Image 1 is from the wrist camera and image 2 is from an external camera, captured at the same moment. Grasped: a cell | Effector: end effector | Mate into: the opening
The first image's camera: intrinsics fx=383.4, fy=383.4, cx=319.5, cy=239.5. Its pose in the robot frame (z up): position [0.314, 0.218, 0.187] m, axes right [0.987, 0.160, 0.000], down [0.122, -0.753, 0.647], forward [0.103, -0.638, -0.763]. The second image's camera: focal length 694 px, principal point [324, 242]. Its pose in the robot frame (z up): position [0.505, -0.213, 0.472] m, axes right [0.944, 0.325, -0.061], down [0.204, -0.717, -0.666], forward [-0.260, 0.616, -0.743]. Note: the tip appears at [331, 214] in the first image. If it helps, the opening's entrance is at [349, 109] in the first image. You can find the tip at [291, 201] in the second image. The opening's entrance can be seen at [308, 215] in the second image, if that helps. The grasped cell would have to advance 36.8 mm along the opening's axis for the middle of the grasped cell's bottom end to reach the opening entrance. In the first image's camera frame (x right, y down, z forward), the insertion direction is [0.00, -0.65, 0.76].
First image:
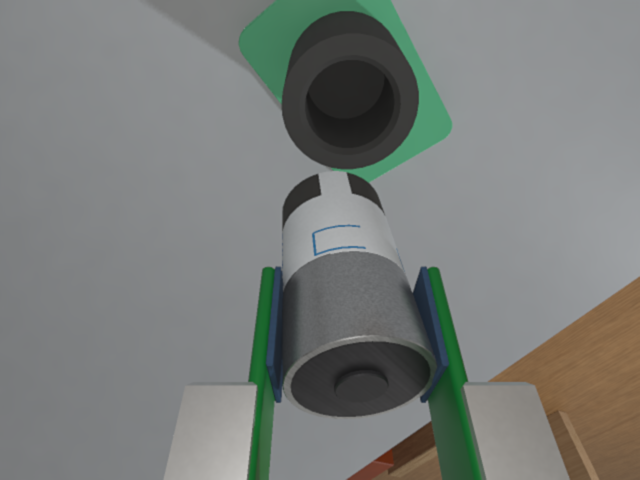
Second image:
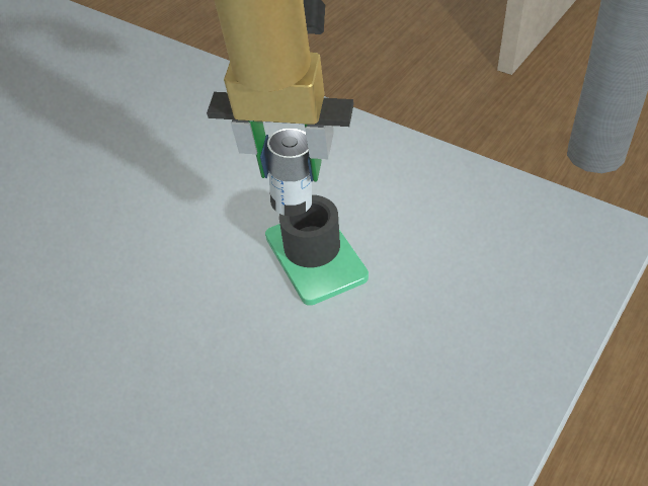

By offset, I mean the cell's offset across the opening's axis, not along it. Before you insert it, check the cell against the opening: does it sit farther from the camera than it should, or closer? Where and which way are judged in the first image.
Farther
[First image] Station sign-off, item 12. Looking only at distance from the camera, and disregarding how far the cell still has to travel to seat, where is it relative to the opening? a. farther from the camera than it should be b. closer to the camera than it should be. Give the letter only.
a
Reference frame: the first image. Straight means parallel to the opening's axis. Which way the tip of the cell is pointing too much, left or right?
It points too much to the left.
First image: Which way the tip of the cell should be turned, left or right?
It should be turned to the right.
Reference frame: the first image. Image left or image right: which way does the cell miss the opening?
Image left
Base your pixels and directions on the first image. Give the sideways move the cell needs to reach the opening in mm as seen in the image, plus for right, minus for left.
+10 mm
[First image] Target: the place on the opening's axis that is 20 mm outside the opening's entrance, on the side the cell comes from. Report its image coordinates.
[353, 132]
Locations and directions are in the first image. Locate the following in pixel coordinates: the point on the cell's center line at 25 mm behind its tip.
[340, 266]
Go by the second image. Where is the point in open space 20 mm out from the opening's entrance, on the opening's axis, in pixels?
[306, 198]
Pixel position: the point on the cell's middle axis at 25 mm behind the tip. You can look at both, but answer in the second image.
[290, 178]
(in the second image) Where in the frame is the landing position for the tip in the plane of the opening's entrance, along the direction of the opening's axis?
[295, 232]
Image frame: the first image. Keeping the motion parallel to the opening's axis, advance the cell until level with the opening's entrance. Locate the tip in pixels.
[329, 160]
